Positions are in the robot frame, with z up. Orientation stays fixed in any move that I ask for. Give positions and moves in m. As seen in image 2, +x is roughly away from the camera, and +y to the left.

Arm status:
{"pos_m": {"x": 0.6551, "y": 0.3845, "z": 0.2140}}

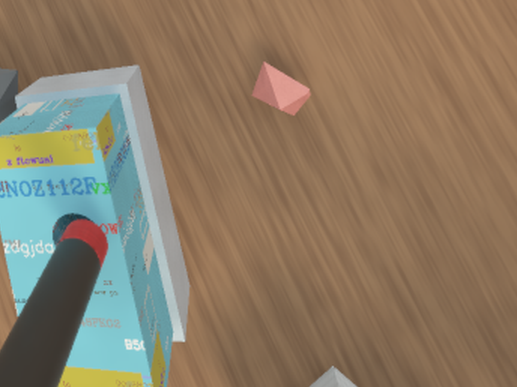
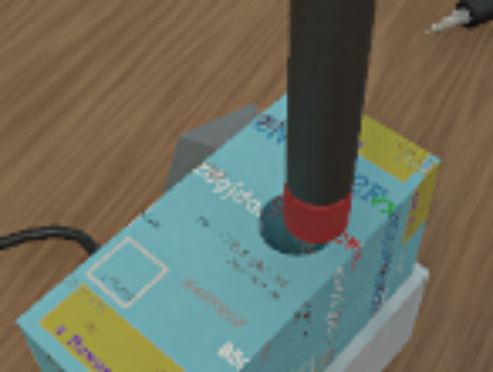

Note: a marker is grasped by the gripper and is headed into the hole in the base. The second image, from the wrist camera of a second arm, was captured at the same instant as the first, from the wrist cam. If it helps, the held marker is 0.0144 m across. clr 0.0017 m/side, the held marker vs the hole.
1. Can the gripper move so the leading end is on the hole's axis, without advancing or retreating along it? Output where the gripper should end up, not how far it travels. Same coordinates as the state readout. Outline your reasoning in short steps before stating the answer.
Now at {"x": 0.6551, "y": 0.3845, "z": 0.2140}
Move by {"x": 0.0017, "y": 0.0040, "z": 0.0000}
x: 0.6551 + 0.0017 = 0.6568
y: 0.3845 + 0.0040 = 0.3885
z: 0.2140 + 0.0000 = 0.2140
Answer: {"x": 0.6568, "y": 0.3885, "z": 0.2140}
